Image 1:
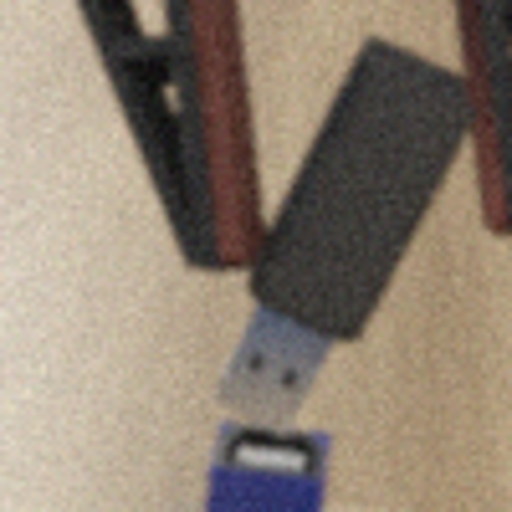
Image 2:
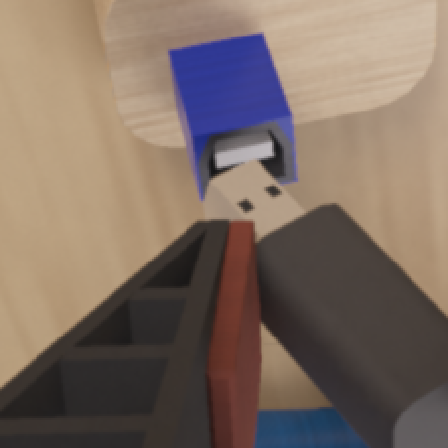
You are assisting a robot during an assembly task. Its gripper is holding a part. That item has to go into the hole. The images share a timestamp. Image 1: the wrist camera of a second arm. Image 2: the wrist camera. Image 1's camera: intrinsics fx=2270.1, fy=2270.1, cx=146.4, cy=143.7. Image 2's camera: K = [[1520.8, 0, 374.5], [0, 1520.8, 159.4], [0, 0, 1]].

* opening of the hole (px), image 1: (271, 449)
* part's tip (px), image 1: (251, 404)
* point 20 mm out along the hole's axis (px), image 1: (289, 261)
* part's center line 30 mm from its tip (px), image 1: (385, 143)
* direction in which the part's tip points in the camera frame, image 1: [-0.40, 0.85, 0.33]
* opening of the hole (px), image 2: (246, 159)
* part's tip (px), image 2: (234, 190)
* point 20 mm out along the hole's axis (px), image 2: (288, 294)
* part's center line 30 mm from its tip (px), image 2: (396, 369)
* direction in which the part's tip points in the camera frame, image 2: [-0.59, -0.57, 0.57]
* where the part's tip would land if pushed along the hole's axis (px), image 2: (225, 162)
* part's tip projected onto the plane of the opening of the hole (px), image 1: (248, 445)

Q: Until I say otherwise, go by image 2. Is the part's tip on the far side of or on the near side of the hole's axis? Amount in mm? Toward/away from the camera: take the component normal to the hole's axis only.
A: near side, 0.6 mm

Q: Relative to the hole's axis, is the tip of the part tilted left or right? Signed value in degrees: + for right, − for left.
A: -20

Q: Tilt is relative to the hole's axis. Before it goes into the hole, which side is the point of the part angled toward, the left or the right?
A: It's angled toward the left.
